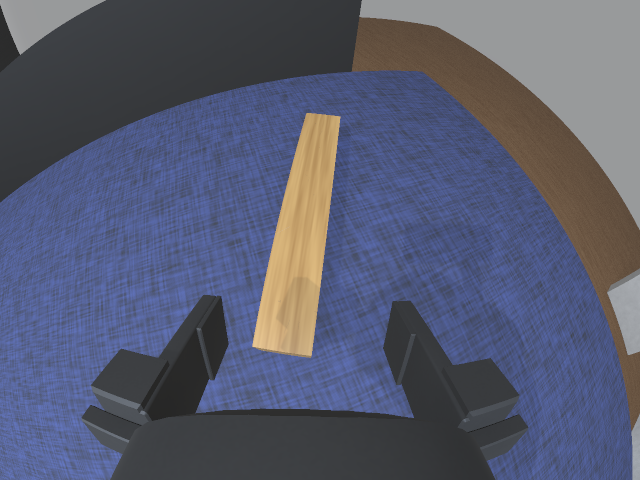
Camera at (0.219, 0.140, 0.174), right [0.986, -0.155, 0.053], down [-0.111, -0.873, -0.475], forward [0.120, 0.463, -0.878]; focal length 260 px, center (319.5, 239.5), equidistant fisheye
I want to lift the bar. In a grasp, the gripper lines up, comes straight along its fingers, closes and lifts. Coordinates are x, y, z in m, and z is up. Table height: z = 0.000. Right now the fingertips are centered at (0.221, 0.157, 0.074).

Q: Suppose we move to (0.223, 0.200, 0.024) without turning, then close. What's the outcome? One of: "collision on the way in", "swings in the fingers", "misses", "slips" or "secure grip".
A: secure grip

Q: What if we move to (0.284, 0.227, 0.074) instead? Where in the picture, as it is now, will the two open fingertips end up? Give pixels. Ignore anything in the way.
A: (346, 171) and (452, 181)

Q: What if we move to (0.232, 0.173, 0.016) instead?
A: (266, 312) and (370, 314)

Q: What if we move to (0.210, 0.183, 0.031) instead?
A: (226, 292) and (336, 297)

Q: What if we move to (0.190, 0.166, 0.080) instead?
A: (150, 299) and (305, 312)

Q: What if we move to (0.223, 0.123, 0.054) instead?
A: (247, 400) and (391, 400)

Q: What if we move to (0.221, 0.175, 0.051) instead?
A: (236, 293) and (365, 297)

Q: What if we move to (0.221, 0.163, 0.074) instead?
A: (224, 305) and (384, 310)

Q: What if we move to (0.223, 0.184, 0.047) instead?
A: (240, 280) and (362, 284)
